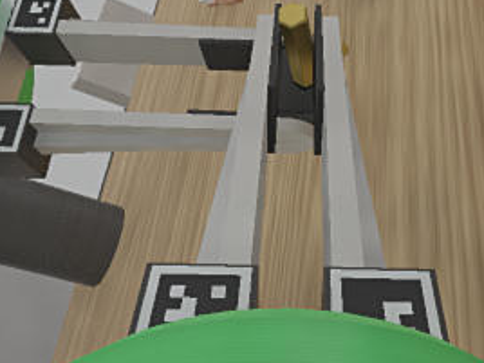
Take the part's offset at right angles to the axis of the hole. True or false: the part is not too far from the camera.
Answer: True

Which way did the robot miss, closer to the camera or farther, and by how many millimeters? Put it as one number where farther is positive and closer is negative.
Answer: -2.3 mm

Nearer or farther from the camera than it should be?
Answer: nearer

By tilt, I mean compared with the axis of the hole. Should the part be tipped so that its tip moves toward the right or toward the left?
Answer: Its tip should move toward the left.

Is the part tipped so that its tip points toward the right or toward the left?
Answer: Its tip points toward the right.
